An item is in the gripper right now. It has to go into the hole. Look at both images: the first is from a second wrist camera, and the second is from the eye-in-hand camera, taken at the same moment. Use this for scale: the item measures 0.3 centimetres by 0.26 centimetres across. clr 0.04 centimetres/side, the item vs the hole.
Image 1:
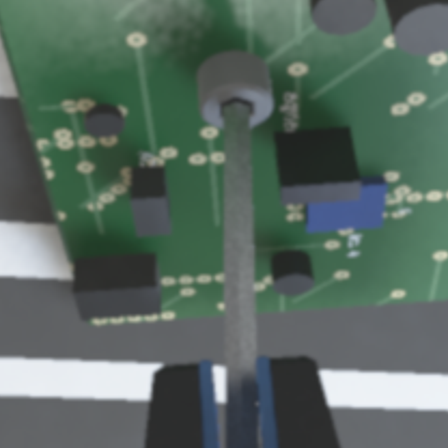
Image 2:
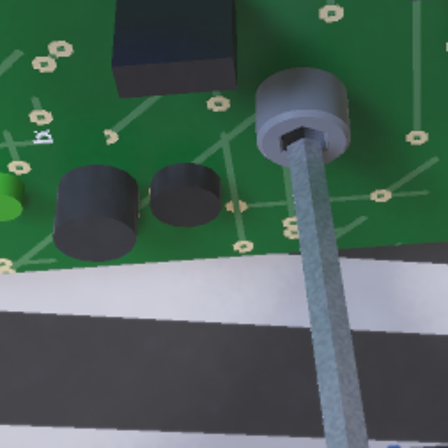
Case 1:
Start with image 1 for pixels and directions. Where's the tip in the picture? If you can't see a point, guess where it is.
(236,109)
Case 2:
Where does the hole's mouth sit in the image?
(236,109)
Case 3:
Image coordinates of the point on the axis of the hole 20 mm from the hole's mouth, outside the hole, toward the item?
(254,293)
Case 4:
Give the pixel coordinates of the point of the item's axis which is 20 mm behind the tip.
(239,301)
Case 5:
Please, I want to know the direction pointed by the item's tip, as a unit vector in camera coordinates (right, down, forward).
[0.02, -0.76, 0.65]
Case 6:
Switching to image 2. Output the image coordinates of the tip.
(304,148)
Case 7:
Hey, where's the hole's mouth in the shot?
(303,143)
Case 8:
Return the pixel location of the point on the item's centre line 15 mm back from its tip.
(327,310)
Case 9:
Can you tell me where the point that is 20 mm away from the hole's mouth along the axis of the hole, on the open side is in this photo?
(317,380)
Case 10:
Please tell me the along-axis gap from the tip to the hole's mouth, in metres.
0.0003
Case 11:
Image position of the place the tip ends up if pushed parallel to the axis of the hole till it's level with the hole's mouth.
(303,146)
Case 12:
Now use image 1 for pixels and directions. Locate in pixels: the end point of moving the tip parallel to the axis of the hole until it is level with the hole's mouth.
(236,107)
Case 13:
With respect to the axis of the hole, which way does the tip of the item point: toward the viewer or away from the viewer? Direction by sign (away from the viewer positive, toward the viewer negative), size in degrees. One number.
-4
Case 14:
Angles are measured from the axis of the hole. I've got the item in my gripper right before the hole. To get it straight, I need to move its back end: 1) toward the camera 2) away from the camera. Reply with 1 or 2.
1
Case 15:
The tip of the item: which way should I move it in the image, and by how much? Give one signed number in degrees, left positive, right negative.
4°
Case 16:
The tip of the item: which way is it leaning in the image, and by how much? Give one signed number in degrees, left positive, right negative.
-4°
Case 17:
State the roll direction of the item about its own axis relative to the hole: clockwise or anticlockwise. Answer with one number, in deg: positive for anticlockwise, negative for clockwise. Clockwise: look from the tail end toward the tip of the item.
0
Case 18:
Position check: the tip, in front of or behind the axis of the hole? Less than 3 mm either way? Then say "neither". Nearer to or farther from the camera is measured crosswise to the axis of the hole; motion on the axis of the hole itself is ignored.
neither
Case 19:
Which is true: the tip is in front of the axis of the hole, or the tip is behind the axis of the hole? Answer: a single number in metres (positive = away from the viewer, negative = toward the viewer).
-0.0004
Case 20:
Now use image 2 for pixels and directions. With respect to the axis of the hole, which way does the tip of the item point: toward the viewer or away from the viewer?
away
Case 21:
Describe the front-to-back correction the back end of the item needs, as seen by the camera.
Leaning away from the camera
